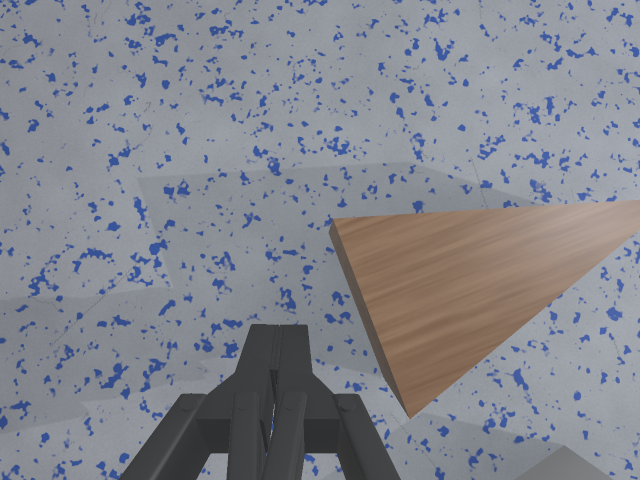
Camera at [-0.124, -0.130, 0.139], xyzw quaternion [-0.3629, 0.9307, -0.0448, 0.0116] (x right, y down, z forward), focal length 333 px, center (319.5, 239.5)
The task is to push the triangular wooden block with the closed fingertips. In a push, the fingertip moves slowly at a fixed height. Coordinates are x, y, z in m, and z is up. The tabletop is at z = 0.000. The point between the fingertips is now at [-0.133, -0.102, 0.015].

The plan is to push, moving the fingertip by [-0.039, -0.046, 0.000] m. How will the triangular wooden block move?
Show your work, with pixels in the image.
The push goes from [280, 343] to [444, 322].
In the image, it goes mostly right.
The center of mass is at [450, 274].
The push's line passes below the center of mass.
Pushing right, below the center of mass, turns it counterclockwise.
Answer: It slides, and turns counterclockwise by about 40° (seen from above).
